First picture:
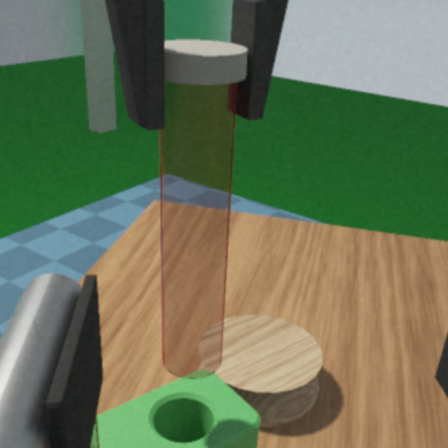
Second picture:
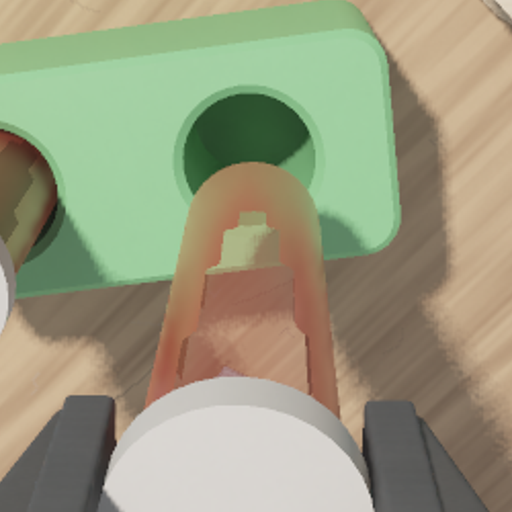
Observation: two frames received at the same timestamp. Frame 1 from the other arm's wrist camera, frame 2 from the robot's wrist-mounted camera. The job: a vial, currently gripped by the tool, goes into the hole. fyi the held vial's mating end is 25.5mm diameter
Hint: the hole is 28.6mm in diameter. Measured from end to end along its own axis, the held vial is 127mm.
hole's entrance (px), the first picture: (183, 416)
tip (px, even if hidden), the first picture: (192, 360)
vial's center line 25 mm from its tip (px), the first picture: (193, 312)
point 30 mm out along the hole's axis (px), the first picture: (184, 365)
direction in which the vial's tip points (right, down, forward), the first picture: [-0.04, 0.87, 0.50]
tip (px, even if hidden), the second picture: (253, 227)
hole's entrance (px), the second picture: (249, 162)
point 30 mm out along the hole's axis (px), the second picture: (248, 196)
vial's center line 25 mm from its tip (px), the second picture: (250, 265)
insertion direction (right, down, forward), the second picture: [0.01, -0.42, 0.91]
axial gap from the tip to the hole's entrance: 35.9 mm
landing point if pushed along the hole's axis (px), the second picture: (253, 184)
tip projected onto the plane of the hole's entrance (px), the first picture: (190, 422)

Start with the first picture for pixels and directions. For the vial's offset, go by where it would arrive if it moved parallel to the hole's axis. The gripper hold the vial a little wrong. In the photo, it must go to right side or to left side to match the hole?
Left side

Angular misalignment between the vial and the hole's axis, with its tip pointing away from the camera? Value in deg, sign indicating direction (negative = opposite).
1

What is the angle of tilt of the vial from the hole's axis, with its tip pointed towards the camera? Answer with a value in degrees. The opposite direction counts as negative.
-1

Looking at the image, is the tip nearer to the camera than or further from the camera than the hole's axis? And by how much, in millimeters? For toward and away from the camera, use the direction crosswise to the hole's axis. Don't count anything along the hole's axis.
3.6 mm nearer
